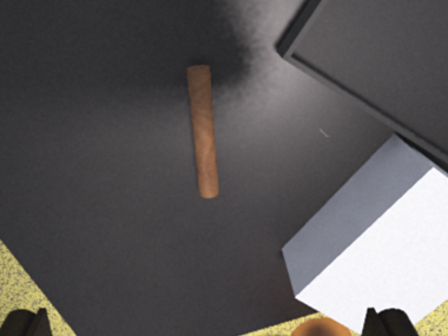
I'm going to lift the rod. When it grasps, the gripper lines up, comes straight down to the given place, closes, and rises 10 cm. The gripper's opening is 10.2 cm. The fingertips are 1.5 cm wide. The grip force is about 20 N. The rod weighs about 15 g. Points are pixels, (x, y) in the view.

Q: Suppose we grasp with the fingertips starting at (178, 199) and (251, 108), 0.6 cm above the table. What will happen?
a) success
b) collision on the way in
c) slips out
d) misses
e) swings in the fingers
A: a
